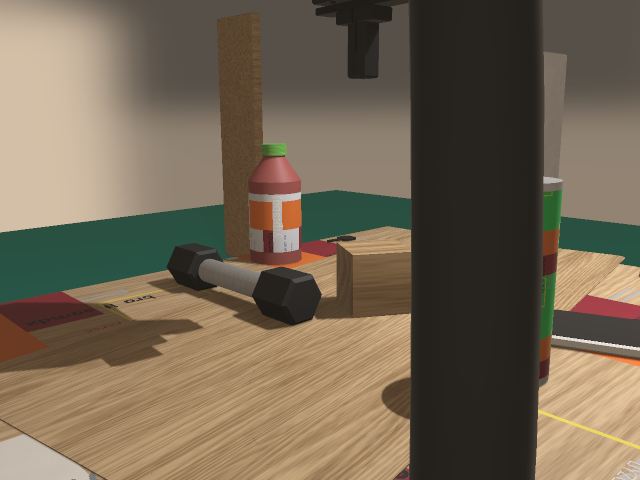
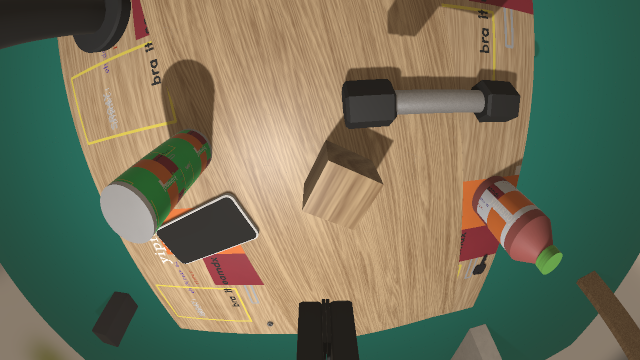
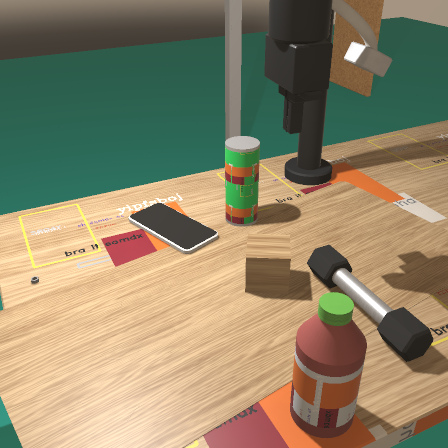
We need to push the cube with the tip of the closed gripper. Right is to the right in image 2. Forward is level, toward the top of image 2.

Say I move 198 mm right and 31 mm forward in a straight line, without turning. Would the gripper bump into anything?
No
